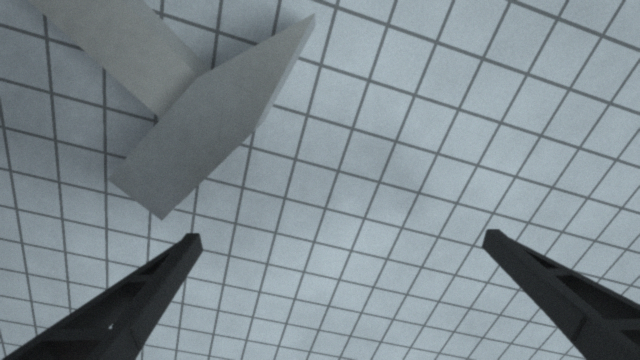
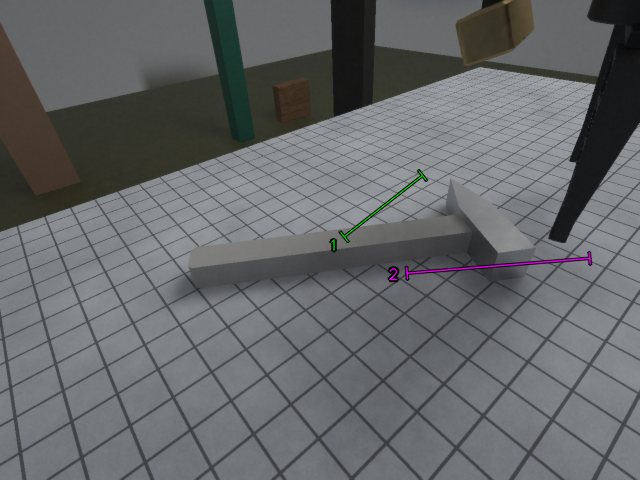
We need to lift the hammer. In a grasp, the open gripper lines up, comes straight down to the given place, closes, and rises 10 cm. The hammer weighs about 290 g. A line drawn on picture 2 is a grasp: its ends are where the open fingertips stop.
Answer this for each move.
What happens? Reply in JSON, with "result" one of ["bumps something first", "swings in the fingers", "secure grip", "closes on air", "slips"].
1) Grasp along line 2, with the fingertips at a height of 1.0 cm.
{"result": "secure grip"}
